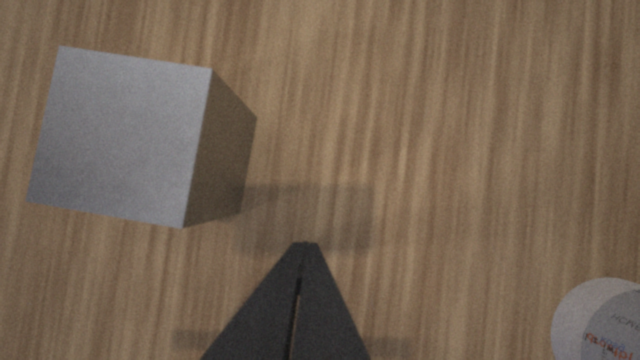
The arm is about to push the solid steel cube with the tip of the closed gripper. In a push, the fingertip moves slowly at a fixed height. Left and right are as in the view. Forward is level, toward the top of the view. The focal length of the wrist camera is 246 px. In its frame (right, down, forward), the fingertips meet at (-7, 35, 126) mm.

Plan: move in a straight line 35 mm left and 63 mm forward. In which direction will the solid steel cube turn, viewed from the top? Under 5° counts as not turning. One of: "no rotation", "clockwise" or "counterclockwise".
counterclockwise
